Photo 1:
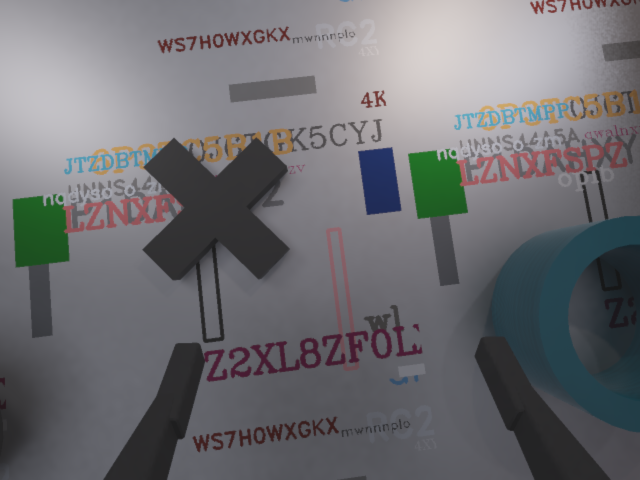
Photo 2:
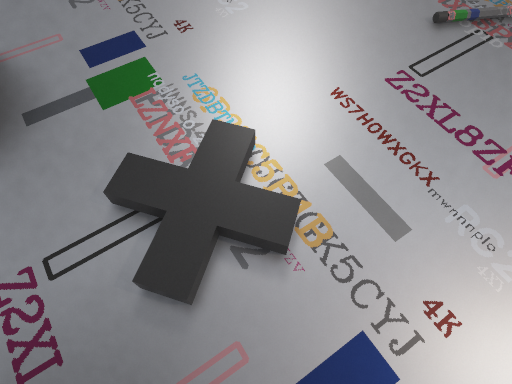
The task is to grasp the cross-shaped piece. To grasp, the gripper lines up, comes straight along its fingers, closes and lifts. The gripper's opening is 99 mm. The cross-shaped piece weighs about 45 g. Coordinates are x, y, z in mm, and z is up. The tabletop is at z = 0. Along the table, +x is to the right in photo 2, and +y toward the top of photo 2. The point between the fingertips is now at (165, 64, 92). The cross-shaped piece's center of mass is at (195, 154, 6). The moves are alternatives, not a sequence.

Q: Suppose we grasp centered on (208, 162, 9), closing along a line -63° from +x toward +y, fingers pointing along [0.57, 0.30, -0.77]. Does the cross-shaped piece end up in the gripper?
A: No

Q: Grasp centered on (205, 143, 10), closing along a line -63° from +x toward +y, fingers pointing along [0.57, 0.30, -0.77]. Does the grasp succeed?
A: No

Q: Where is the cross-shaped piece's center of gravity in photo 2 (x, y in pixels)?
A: (203, 201)

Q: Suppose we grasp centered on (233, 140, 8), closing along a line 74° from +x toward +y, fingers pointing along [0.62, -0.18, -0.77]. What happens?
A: It's held firmly, and lifts cleanly.

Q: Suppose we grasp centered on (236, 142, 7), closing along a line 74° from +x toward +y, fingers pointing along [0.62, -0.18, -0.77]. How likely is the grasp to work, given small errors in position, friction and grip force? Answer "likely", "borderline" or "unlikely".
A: likely
